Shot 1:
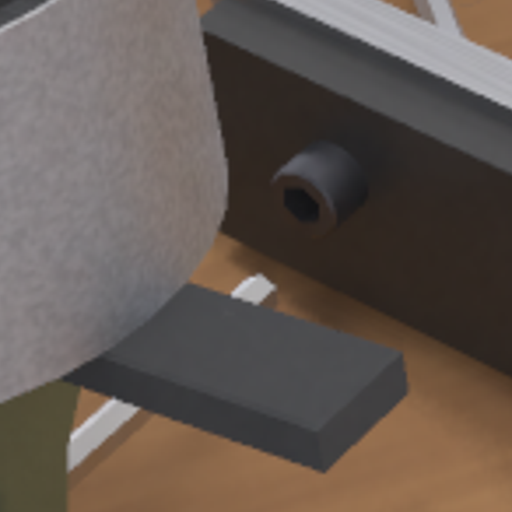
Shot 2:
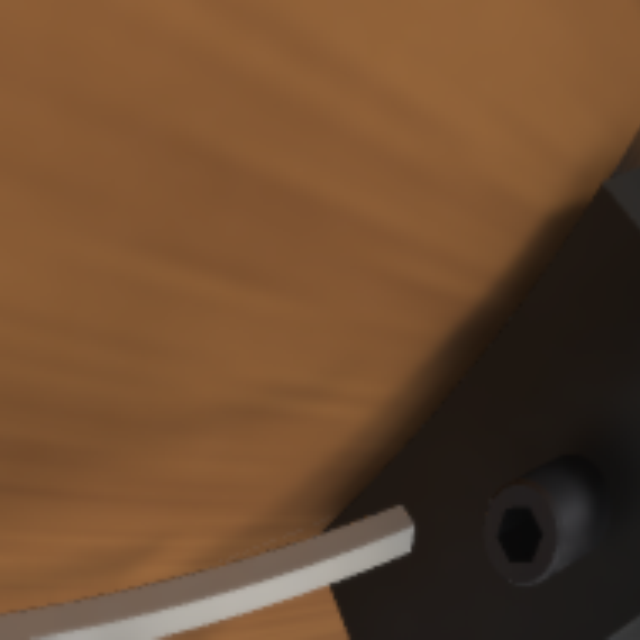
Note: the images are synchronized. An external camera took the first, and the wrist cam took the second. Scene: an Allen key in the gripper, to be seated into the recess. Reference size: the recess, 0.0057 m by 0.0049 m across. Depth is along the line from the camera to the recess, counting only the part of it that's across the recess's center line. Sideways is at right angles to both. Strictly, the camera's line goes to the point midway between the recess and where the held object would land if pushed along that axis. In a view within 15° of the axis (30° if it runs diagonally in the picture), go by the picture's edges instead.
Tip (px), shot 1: [264, 289]
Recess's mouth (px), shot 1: [301, 205]
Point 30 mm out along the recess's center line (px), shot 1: [143, 342]
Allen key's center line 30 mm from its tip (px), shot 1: [105, 431]
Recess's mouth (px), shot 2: [519, 534]
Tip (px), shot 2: [399, 529]
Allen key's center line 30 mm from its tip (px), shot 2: [52, 632]
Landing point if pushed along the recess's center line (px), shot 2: [481, 493]
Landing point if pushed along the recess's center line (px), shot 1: [313, 246]
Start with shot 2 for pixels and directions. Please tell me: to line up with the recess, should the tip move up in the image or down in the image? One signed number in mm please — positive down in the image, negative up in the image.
5.1
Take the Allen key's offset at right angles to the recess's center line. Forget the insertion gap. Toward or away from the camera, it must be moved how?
Toward the camera
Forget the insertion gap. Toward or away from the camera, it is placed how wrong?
Too far away from the camera
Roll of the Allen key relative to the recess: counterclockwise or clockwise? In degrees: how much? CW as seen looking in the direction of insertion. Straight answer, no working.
Counterclockwise, 11°
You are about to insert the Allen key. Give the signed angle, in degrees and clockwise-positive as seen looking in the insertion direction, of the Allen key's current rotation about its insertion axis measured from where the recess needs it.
-11°
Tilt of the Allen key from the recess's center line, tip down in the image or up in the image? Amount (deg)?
0°
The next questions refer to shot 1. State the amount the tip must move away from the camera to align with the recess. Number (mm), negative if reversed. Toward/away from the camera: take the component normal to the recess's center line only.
-3.6
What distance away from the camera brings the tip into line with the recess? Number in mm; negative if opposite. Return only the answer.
-3.6
